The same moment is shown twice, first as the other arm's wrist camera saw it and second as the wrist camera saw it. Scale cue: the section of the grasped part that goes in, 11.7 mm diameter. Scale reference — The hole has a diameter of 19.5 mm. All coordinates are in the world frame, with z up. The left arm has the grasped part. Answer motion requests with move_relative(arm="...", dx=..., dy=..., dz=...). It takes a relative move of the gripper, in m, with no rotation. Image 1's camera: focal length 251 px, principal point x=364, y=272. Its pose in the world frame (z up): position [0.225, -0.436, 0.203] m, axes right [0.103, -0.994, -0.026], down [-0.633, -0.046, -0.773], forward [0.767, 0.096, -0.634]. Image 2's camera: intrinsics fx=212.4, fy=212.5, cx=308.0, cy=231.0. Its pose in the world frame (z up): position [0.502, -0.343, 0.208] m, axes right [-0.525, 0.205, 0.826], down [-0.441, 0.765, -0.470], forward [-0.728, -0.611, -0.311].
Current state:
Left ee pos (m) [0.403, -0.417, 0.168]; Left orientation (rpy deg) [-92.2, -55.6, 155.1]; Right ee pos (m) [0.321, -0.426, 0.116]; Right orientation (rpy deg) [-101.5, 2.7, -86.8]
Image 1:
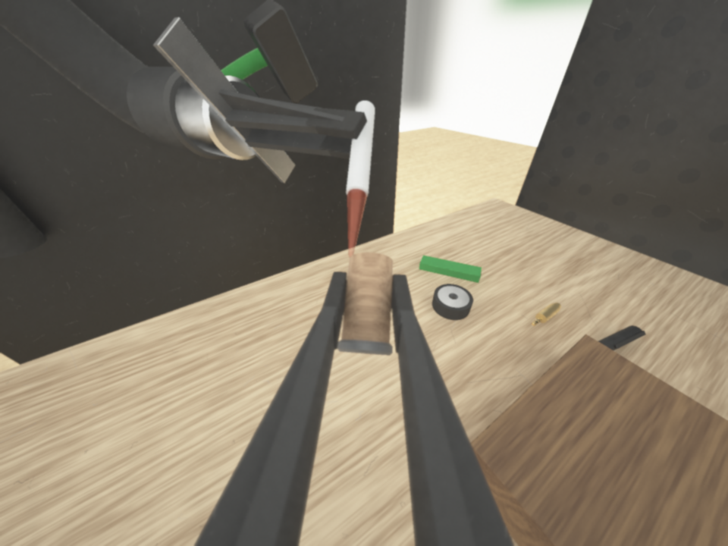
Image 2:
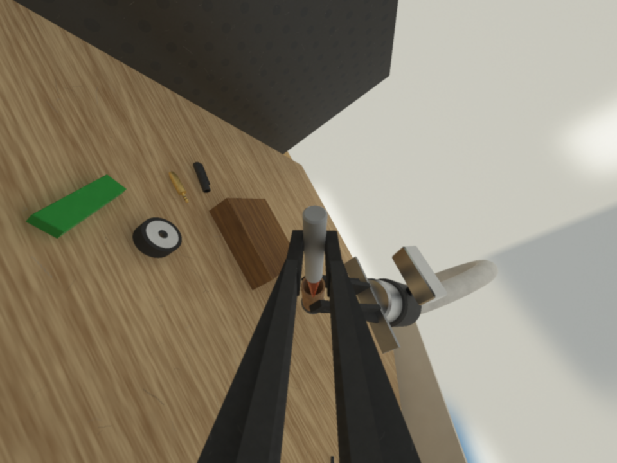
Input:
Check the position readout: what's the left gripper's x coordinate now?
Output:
0.403

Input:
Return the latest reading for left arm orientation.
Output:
[-92.2, -55.6, 155.1]

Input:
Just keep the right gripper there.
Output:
move_relative(arm="right", dx=0.000, dy=0.000, dz=0.000)
